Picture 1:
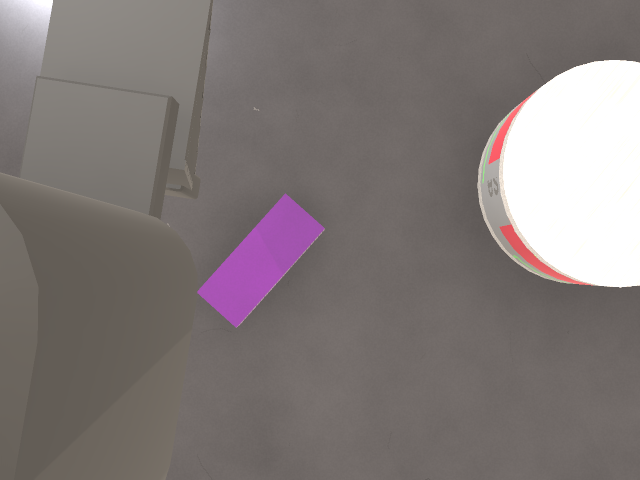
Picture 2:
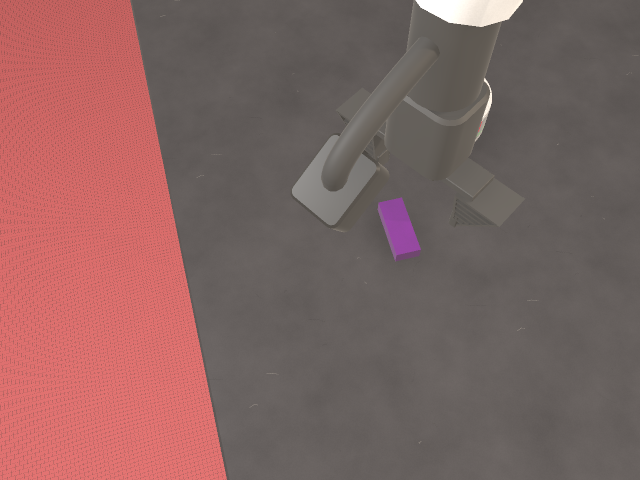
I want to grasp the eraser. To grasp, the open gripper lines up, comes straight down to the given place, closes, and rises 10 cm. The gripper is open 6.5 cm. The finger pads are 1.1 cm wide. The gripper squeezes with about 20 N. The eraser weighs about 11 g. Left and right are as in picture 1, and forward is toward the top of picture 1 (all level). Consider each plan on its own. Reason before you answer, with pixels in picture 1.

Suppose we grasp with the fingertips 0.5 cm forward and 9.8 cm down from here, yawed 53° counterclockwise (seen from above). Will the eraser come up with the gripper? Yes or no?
Open fingertips: (164, 232) and (272, 343)
Their height above the table: 0.6 cm
Way in: clear.
The fingers overlap it by 0.6 cm from their tips.
Width at the pads: 2.1 cm
Once gripped, the pads press on it head-on.
Weight: about 11 g
Center of mass: (262, 260), 2.2 cm horizontally from the middle of where it's gripped
The pads can hold that.
Answer: Yes

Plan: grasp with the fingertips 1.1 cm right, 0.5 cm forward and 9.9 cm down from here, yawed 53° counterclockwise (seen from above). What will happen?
Open fingertips: (191, 232) and (299, 343)
Their height above the table: 0.5 cm
Way in: clear.
The fingers overlap it by 0.6 cm from their tips.
Width at the pads: 2.2 cm
Once gripped, the pads press on it about 5° from head-on.
Weight: about 11 g
Center of mass: (262, 260), 1.3 cm horizontally from the middle of where it's gripped
The pads can hold that.
Answer: It's held firmly, and lifts cleanly.

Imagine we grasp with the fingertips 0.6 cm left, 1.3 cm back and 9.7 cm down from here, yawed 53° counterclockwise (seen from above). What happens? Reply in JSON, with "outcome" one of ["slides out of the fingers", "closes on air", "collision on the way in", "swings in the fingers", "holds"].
Open fingertips: (148, 274) and (257, 387)
Their height above the table: 0.8 cm
Way in: clear.
Between the pads: nothing. They close 0.4 cm to the side of it.
Answer: {"outcome": "closes on air"}
